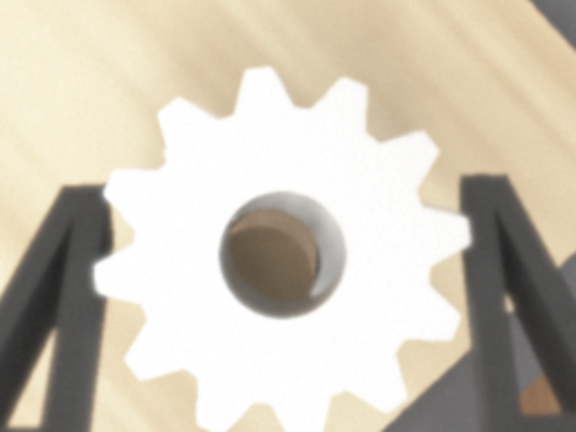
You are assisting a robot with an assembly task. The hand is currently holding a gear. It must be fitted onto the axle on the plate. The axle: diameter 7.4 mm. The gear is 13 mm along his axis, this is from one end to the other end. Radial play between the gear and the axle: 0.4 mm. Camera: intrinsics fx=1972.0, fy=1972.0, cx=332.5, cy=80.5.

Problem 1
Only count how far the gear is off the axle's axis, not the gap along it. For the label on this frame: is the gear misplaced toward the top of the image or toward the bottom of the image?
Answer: Top
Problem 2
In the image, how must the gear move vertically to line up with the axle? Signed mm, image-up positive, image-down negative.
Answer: -3 mm
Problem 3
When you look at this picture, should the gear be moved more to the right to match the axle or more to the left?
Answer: left
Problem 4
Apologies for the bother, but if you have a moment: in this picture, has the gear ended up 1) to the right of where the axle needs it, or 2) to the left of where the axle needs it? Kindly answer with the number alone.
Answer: 1
